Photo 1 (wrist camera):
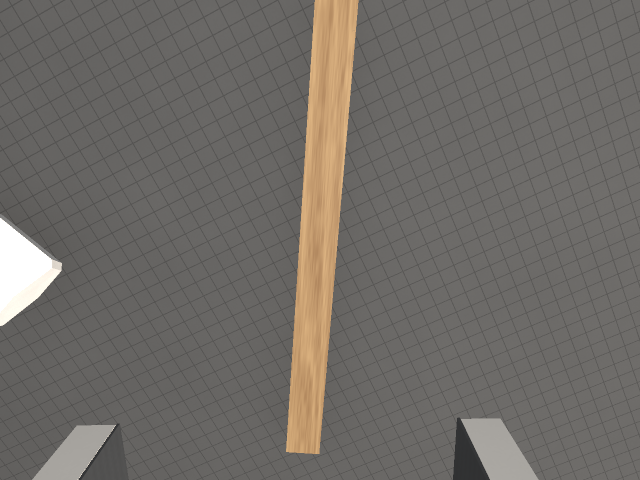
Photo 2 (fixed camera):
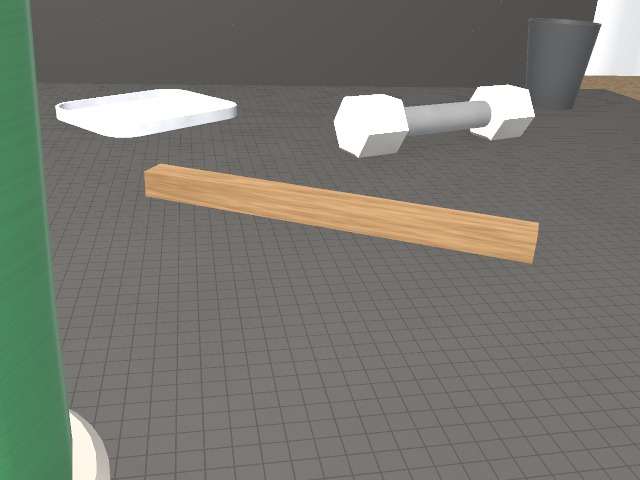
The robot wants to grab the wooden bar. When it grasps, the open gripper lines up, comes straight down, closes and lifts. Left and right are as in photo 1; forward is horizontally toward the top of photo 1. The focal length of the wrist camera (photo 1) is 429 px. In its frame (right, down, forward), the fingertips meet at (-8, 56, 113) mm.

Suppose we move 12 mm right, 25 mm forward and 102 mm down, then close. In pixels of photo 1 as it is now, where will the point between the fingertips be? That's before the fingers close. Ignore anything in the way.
(328, 252)

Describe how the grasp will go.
The fingers miss it, and close on air.

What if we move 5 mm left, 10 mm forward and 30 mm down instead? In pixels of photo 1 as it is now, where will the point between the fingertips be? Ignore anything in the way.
(279, 359)

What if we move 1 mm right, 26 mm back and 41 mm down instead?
(300, 430)
